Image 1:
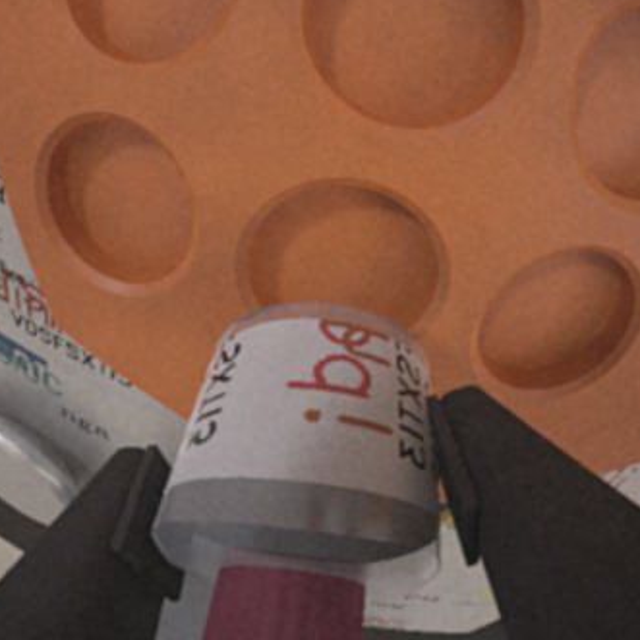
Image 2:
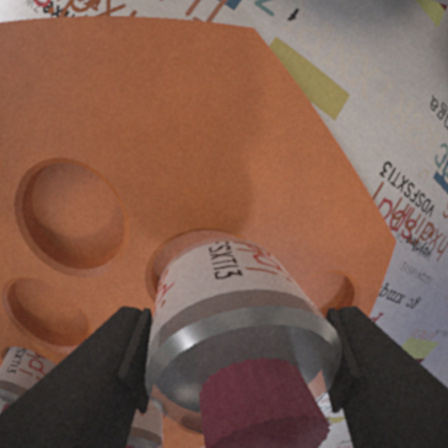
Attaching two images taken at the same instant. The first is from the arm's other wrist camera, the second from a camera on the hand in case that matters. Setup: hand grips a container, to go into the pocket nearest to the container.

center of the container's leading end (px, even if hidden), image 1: (321, 370)
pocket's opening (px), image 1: (340, 282)
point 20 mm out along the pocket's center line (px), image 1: (328, 352)
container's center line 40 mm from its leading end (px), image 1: (286, 616)
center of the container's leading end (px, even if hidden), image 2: (223, 293)
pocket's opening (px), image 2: (206, 282)
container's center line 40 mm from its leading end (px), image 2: (258, 412)
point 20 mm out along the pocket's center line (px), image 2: (213, 324)
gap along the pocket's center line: 16 mm
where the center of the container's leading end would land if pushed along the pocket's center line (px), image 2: (216, 263)
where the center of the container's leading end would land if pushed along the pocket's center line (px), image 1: (331, 315)
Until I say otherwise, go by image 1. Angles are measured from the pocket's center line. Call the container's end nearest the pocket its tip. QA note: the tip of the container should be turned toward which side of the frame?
Right
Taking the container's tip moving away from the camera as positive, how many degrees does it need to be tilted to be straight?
8°
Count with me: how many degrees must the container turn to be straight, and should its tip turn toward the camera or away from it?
8 degrees, away from the camera.
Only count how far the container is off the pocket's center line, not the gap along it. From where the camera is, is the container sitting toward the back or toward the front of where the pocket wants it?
back
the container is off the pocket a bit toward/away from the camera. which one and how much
away, 8 mm
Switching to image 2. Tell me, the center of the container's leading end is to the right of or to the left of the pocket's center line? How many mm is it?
right, 4 mm
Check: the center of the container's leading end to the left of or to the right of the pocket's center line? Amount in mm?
right, 4 mm
